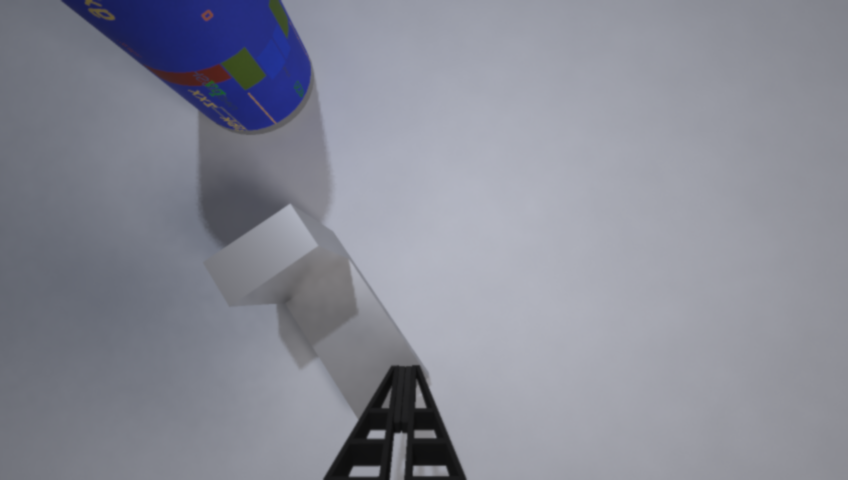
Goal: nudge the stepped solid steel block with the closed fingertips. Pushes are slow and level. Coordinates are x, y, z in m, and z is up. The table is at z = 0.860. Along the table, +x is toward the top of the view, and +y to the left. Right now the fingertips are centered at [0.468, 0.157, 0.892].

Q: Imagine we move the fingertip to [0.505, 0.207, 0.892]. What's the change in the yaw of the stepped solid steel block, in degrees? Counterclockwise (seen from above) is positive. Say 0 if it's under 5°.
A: 0
